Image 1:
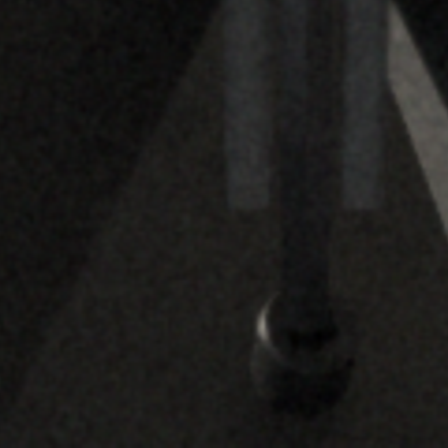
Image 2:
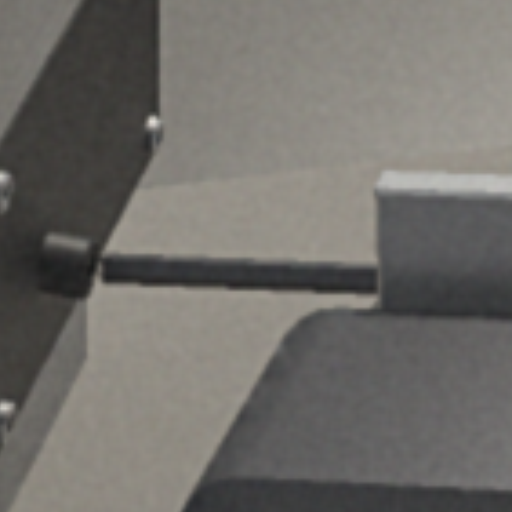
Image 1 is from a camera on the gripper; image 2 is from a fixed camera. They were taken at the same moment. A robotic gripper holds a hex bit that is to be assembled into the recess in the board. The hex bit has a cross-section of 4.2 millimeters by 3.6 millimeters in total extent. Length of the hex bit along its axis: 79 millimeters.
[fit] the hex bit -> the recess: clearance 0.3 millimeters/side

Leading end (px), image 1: (304, 314)
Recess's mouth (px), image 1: (310, 324)
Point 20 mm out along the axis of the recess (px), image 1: (348, 158)
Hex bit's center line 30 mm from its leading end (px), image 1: (306, 37)
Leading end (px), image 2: (102, 268)
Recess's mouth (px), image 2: (91, 270)
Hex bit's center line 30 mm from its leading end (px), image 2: (328, 277)
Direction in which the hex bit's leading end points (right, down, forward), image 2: [-0.98, -0.03, 0.17]
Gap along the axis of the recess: 2 mm
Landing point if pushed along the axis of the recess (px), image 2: (91, 266)
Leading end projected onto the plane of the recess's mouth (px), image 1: (302, 326)
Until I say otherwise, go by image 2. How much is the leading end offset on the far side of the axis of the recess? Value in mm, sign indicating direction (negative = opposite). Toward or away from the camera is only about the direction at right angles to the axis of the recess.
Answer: 0
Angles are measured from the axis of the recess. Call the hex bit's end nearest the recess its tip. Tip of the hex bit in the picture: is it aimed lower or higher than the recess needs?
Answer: lower
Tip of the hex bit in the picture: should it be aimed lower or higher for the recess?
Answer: higher
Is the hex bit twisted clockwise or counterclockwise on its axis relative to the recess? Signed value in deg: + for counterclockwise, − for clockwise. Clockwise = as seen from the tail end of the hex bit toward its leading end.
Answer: -16
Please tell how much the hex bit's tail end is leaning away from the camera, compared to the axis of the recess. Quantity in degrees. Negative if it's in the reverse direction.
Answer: -1
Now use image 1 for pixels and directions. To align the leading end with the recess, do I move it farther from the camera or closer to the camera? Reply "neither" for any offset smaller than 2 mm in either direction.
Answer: neither
